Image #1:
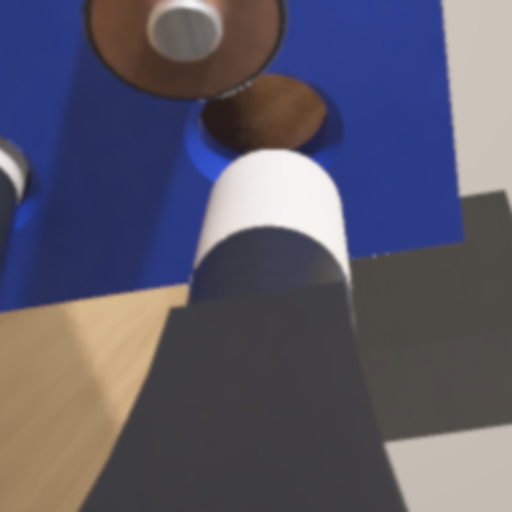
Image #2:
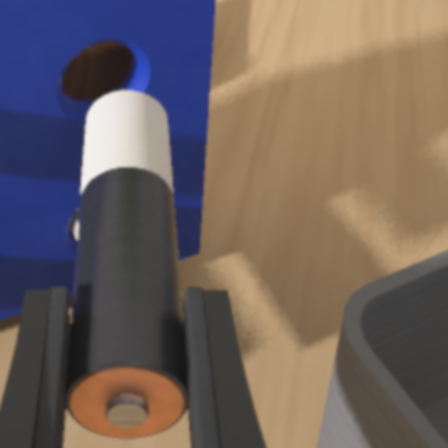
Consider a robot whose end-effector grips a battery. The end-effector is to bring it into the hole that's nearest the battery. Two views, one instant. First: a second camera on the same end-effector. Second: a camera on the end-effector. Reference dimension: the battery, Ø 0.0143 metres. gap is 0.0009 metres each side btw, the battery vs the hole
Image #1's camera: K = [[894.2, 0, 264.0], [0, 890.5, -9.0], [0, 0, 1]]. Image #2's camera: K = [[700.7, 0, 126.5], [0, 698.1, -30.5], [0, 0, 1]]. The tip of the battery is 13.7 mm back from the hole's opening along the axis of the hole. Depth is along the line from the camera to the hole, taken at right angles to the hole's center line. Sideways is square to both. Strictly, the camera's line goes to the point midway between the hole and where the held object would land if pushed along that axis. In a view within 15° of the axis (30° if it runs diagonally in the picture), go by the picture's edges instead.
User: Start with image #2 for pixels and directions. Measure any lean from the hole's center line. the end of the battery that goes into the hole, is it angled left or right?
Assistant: right
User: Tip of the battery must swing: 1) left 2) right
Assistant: 1
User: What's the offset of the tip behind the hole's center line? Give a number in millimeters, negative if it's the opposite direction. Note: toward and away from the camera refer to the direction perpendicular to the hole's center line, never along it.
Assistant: -0.9
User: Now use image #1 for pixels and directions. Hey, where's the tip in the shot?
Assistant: (274, 211)
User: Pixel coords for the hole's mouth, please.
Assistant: (264, 135)
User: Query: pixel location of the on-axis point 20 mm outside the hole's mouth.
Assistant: (271, 261)
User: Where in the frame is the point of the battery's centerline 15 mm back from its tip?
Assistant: (270, 278)
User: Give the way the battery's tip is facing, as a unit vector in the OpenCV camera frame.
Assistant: [0.03, -0.17, 0.99]
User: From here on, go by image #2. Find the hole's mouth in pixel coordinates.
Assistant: (104, 82)
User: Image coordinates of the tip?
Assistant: (127, 122)
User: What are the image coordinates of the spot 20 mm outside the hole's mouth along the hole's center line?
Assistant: (144, 146)
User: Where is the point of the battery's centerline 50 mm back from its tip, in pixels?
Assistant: (127, 404)
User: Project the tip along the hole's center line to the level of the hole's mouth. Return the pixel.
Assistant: (101, 80)
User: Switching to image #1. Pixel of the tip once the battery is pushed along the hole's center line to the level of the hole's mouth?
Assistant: (268, 130)
